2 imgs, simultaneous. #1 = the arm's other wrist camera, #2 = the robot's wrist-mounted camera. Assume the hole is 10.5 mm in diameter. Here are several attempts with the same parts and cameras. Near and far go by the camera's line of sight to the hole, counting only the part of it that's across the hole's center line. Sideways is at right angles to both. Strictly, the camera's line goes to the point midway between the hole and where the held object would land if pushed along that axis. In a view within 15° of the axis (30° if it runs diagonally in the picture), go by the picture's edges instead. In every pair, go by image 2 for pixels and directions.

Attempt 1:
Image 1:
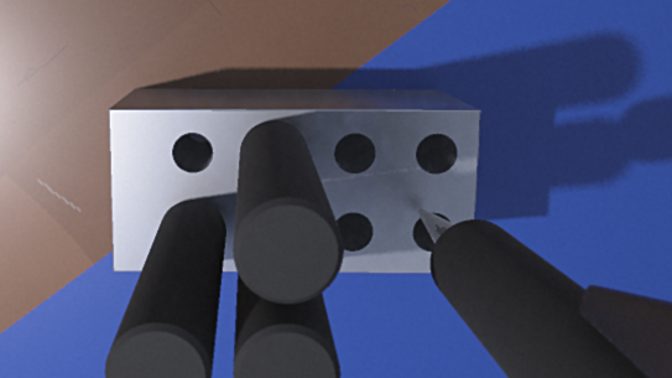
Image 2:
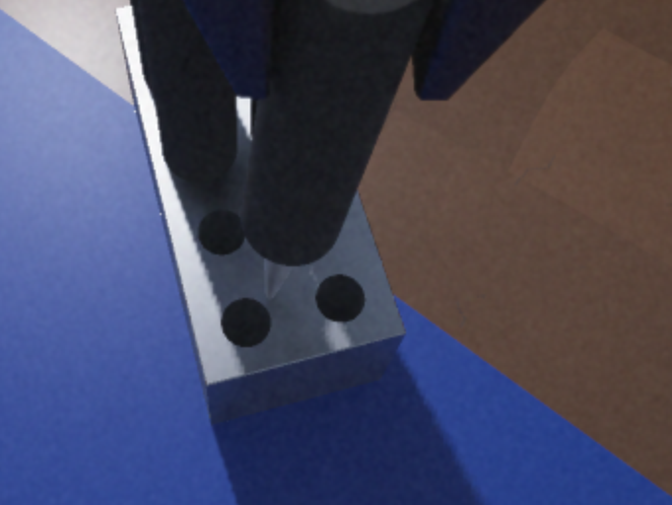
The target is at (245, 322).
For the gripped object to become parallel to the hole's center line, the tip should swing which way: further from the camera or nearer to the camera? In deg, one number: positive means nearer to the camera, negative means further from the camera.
0
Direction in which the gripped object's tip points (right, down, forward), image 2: [-0.06, 0.45, 0.89]
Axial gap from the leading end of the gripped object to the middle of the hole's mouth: 3 mm

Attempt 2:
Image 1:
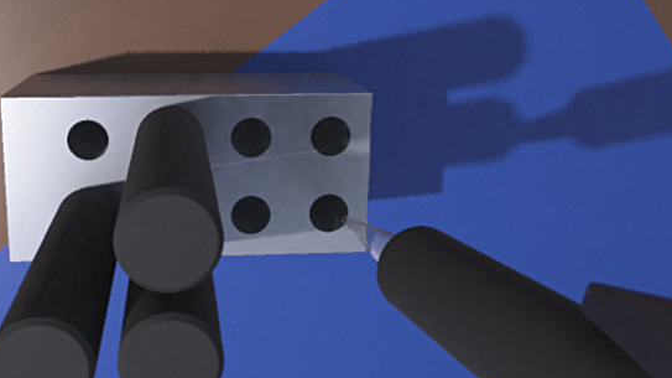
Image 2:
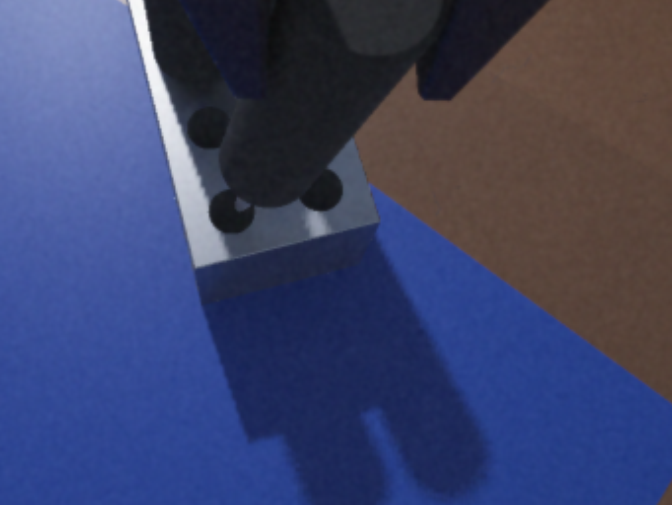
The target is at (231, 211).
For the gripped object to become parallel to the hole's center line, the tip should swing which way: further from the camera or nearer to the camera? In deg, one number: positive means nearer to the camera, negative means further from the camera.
5
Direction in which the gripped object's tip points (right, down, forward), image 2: [-0.12, 0.27, 0.95]
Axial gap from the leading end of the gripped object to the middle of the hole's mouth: 10 mm

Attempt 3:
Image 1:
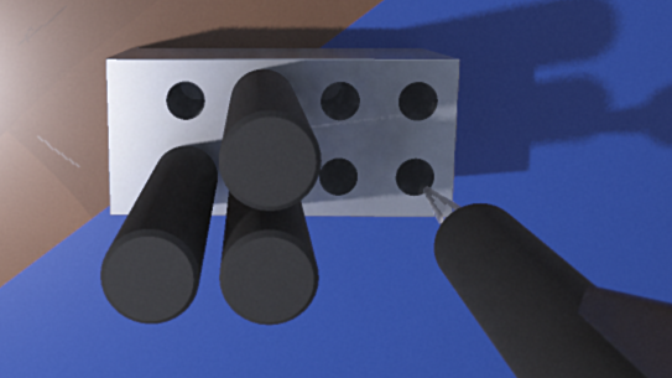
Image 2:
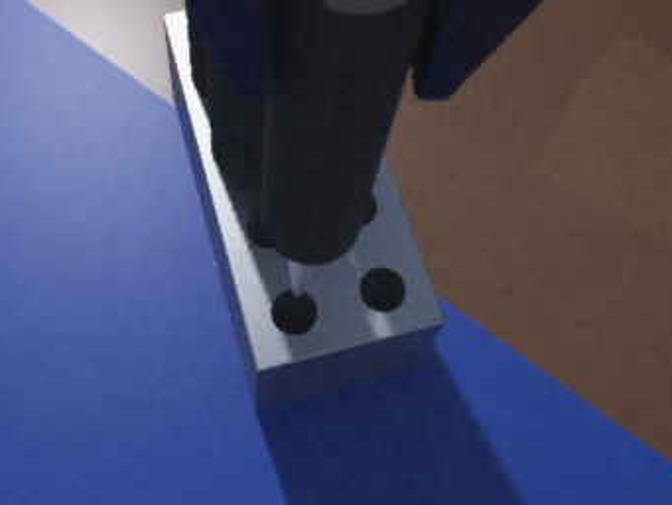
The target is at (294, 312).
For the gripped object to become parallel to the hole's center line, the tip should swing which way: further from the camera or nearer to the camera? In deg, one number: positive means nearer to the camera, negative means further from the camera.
0
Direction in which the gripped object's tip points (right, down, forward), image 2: [-0.01, 0.45, 0.89]
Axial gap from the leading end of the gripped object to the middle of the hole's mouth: 14 mm

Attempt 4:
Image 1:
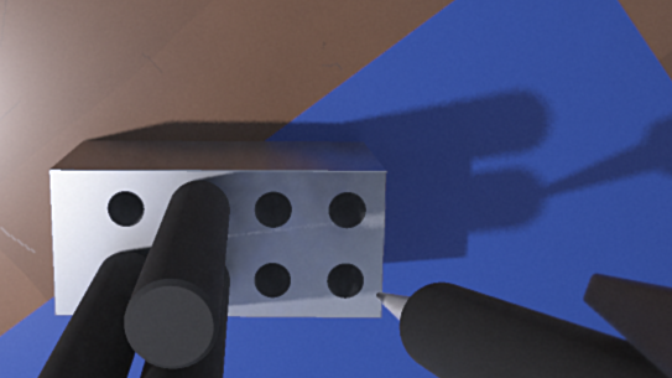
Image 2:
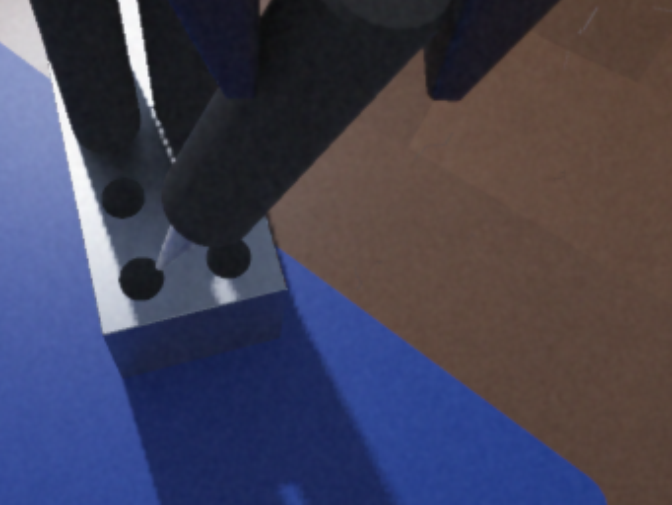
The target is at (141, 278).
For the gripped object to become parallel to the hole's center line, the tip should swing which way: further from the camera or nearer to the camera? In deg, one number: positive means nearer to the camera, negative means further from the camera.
7
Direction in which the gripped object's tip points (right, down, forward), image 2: [-0.27, 0.39, 0.88]
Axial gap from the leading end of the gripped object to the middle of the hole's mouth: 22 mm

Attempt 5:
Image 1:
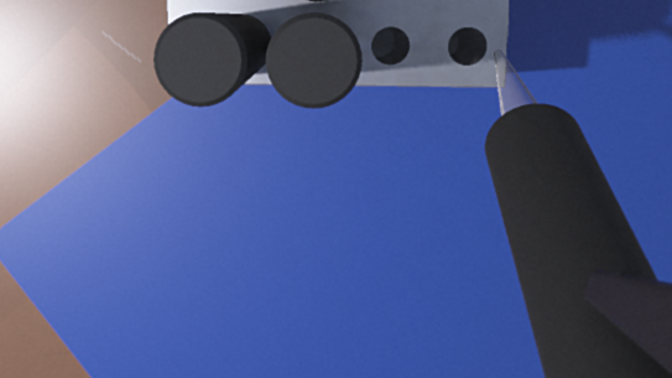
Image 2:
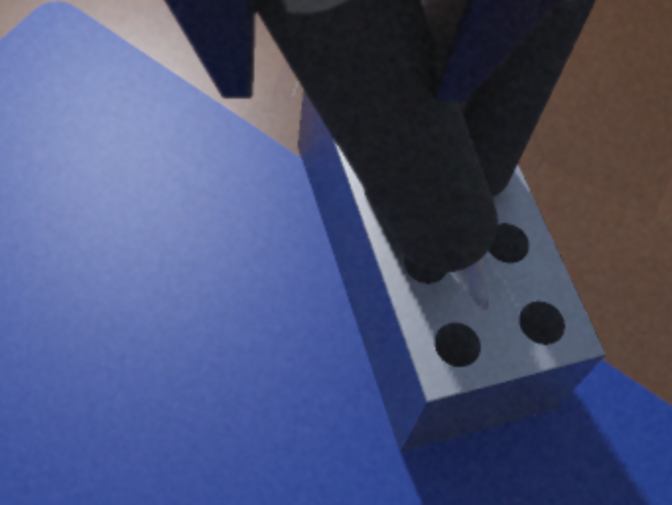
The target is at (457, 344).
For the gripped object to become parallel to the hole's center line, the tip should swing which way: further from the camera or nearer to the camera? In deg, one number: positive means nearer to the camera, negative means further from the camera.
13
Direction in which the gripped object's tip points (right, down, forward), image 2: [0.34, 0.46, 0.82]
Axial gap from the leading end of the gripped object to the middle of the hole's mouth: 28 mm
